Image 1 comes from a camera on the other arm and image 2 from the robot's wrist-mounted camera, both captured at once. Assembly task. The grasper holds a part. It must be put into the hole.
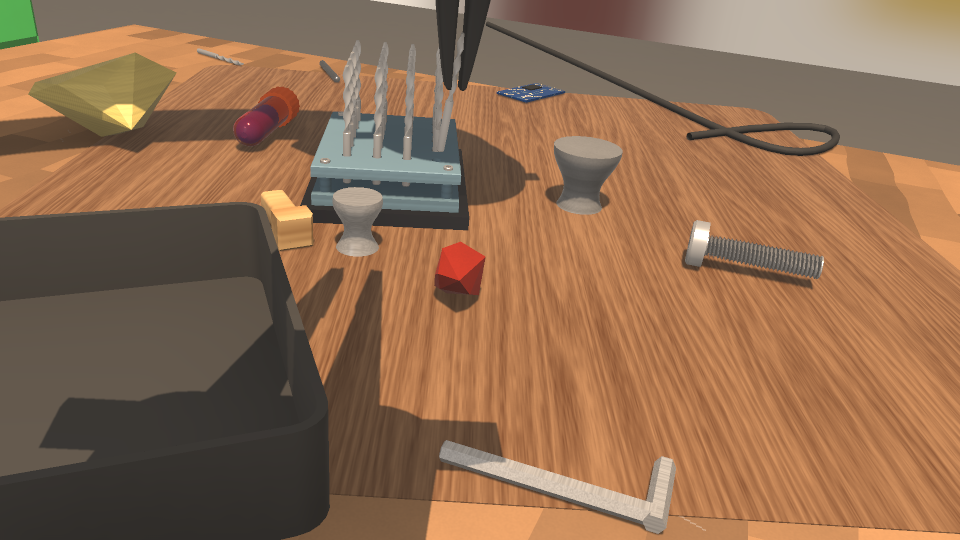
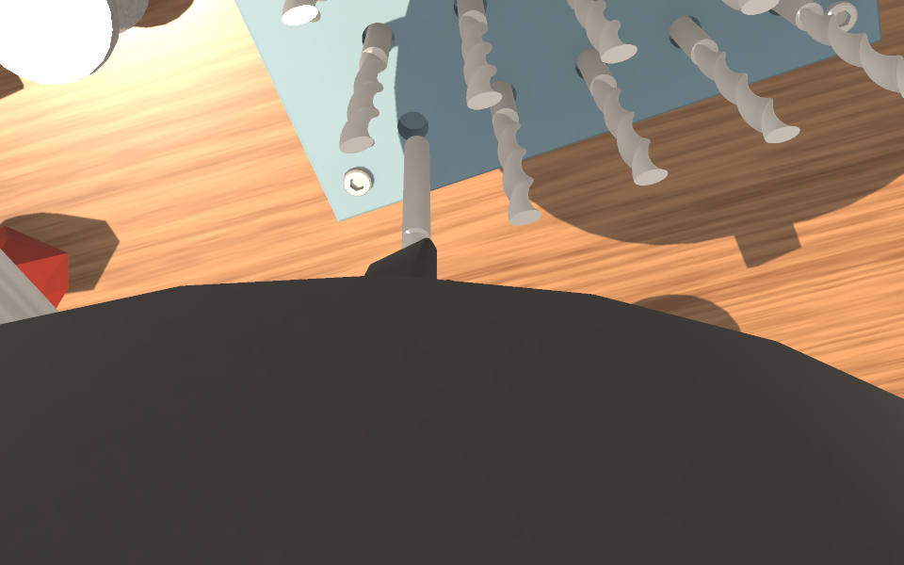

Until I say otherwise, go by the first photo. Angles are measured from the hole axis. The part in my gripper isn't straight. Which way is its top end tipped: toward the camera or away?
Toward the camera.

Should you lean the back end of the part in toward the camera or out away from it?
away

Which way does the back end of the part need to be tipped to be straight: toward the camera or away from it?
The back end needs to be tipped away from the camera.

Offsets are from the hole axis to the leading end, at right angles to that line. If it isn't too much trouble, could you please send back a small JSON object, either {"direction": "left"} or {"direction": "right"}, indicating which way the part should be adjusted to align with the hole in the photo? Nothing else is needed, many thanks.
{"direction": "left"}

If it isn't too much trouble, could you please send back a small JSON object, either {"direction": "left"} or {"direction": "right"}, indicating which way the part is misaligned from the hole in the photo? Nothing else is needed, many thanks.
{"direction": "right"}

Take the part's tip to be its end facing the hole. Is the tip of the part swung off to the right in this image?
No.

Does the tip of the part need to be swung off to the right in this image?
Yes.

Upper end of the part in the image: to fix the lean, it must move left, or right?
left
